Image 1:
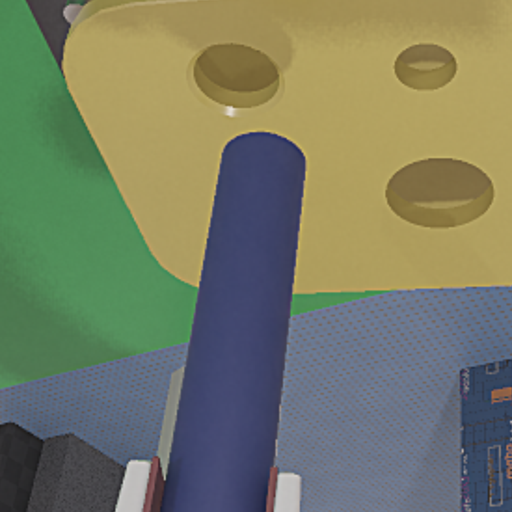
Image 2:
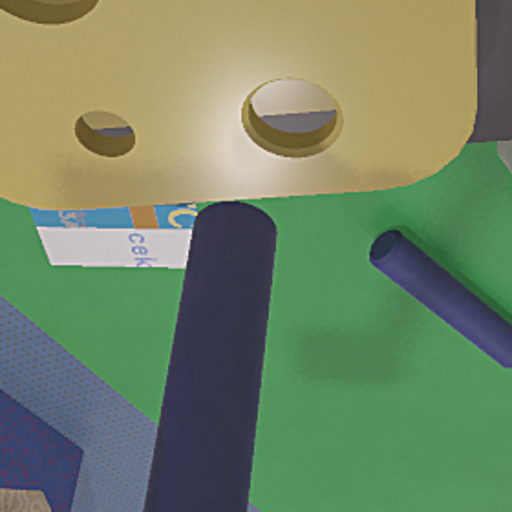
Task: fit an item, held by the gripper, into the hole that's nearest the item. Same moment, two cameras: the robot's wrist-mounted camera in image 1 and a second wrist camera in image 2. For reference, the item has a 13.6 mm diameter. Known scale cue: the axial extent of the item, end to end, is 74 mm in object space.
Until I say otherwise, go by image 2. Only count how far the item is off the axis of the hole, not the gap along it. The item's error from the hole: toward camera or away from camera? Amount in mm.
Away from camera, 5 mm.
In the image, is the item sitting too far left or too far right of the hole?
Left
